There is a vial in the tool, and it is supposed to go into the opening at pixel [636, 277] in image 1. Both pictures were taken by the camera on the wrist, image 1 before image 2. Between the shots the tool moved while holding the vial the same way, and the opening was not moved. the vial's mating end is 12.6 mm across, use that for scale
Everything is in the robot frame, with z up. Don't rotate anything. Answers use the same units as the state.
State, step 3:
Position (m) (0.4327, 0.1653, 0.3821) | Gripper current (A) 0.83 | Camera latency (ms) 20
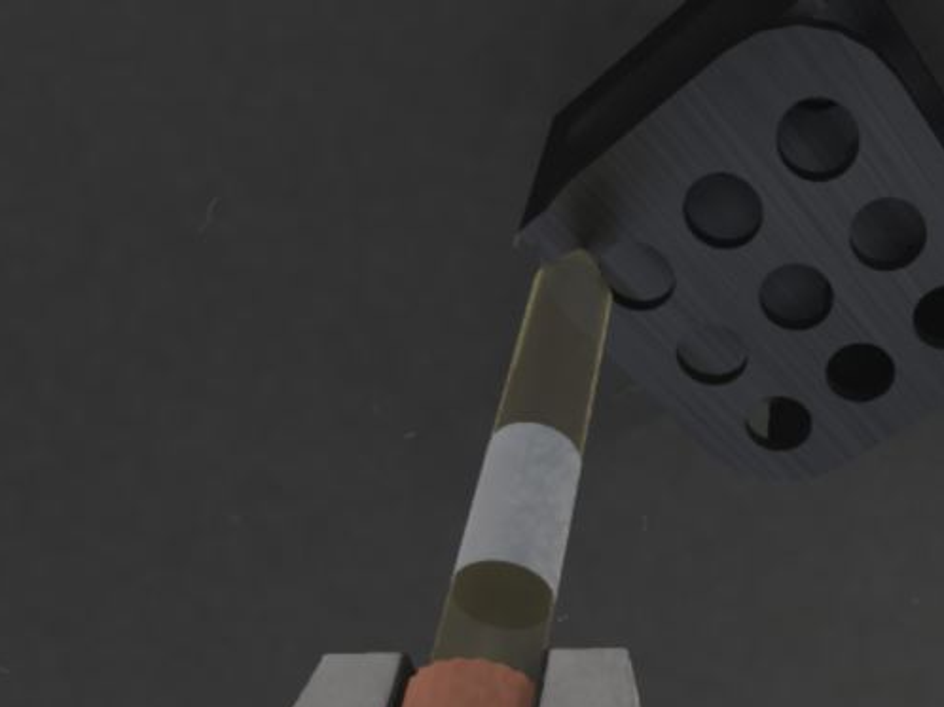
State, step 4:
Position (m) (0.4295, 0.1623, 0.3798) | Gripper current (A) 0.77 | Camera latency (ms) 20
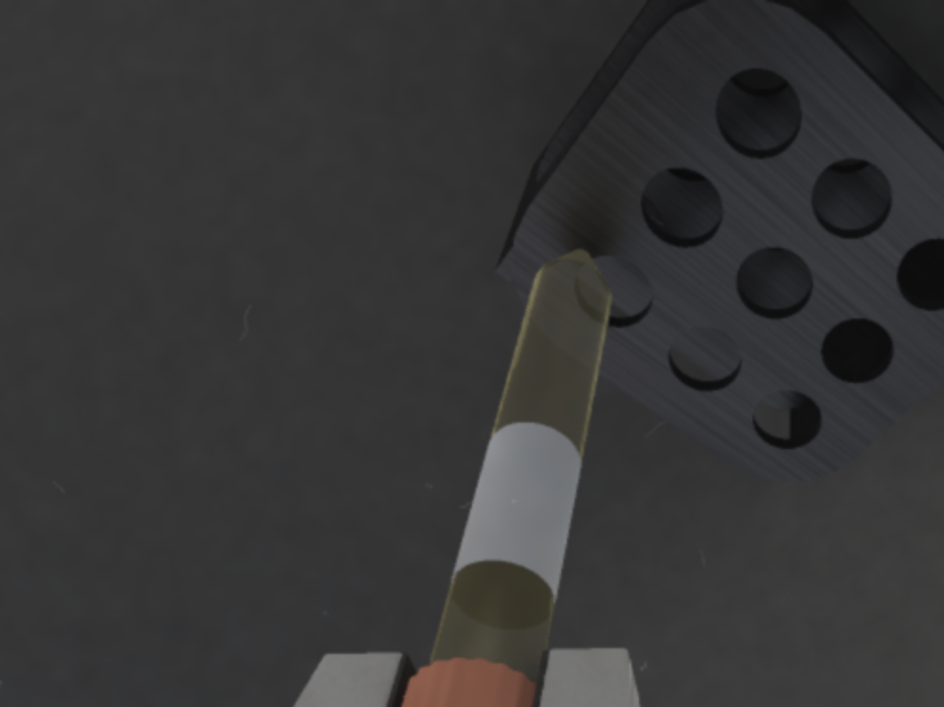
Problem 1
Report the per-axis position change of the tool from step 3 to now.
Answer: (-0.0032, -0.0030, -0.0023)
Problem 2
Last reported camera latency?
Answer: 20 ms
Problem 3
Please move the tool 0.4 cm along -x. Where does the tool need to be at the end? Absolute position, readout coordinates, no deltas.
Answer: (0.4255, 0.1623, 0.3798)
